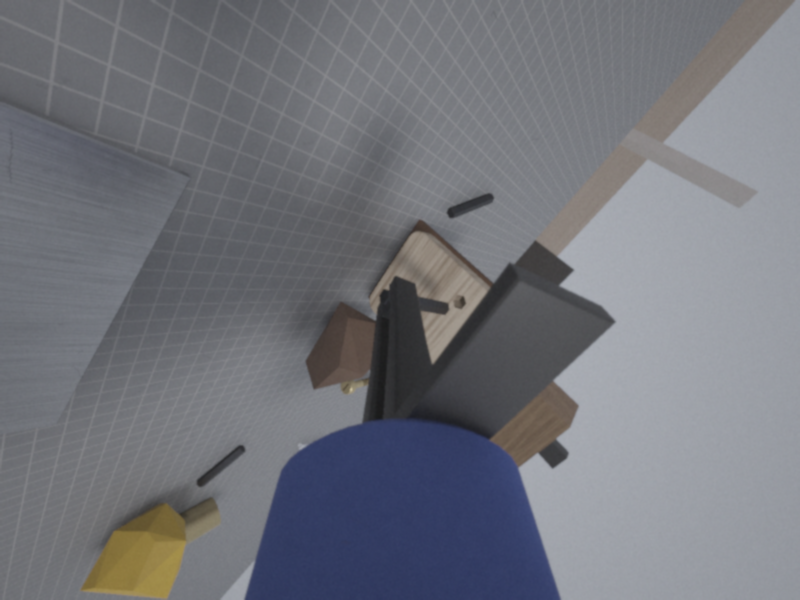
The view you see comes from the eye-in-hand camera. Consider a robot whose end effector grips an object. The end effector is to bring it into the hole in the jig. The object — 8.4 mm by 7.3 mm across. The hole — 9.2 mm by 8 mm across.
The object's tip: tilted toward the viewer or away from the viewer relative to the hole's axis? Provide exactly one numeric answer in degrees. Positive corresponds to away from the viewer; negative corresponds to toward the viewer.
-12
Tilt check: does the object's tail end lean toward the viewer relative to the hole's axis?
No
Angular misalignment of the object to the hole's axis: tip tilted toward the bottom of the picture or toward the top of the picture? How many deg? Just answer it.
Down, 12°
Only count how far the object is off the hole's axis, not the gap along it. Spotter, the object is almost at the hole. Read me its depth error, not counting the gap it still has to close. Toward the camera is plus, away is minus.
-4.8 mm
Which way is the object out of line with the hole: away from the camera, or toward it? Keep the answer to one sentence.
It is out of line away from the camera.
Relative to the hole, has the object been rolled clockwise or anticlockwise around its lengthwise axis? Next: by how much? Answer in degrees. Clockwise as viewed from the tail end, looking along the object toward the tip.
Anticlockwise, 1°
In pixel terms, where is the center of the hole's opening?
(459, 302)
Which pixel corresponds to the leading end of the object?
(444, 308)
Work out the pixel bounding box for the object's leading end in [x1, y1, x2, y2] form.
[440, 302, 449, 314]
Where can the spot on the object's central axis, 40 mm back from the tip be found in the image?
(391, 298)
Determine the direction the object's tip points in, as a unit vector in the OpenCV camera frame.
[0.74, 0.14, 0.65]
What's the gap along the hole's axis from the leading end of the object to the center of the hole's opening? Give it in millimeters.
9.9 mm
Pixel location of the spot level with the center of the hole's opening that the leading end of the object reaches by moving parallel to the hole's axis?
(452, 307)
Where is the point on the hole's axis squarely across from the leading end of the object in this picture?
(451, 302)
